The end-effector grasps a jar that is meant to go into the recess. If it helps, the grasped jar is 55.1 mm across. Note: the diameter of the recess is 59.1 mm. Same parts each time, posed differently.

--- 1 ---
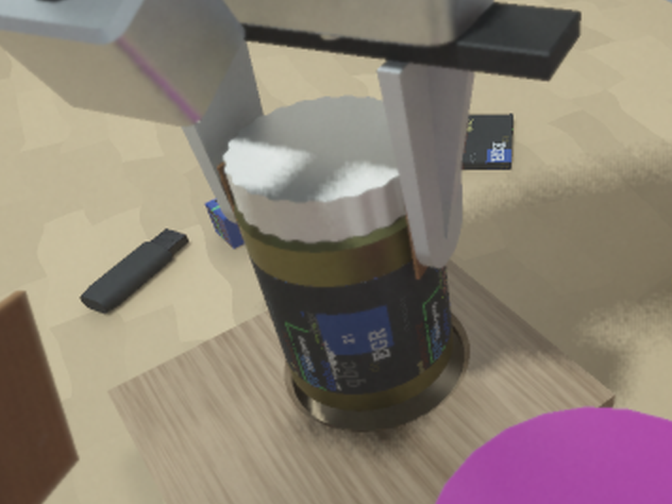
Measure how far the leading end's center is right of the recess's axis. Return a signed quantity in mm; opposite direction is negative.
-1
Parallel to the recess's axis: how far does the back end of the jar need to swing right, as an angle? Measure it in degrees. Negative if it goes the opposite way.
0
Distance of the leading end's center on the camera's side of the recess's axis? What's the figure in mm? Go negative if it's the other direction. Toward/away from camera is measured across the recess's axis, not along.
-1
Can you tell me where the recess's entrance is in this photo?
(377, 355)

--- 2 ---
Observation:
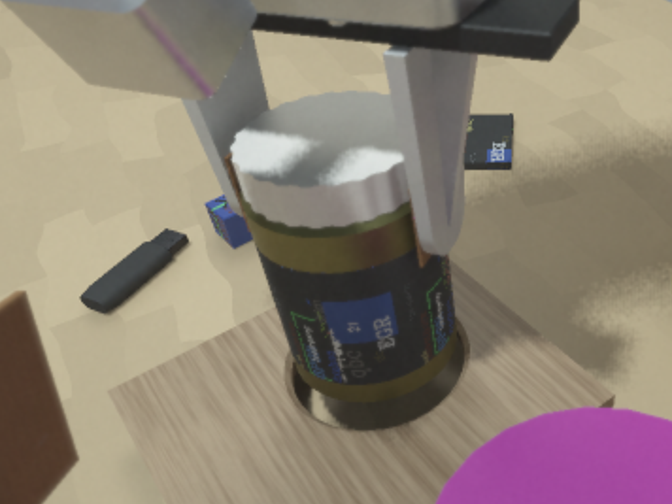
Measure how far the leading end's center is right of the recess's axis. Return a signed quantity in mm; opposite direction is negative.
+1
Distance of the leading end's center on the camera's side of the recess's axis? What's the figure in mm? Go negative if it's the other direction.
-3
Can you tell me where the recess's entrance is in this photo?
(377, 355)

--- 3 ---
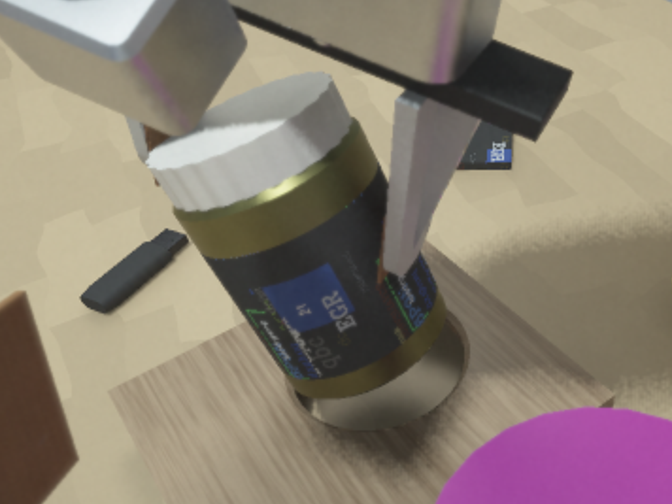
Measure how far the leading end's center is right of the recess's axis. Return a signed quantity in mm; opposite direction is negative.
-2
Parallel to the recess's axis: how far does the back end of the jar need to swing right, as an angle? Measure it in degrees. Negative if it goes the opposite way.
+14
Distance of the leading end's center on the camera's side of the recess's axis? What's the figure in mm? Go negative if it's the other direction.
+5
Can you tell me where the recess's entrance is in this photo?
(377, 355)
